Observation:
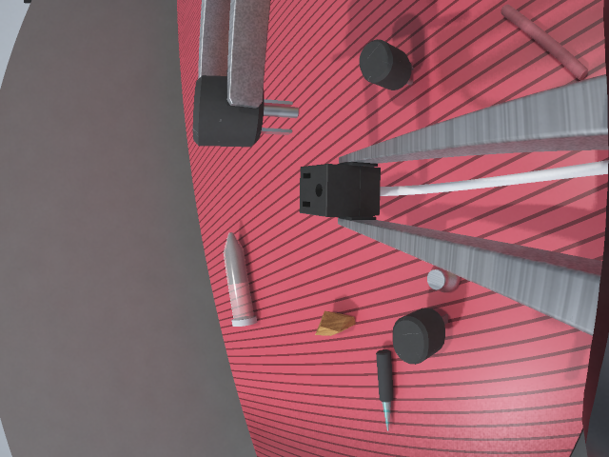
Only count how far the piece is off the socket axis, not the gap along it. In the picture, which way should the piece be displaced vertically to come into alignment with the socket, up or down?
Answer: Down
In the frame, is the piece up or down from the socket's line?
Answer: It's up from the line in the frame.
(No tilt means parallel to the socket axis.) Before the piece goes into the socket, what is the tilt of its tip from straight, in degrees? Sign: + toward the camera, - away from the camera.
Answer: +11°
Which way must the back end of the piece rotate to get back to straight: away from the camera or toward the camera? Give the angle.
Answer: Toward the camera, 11°
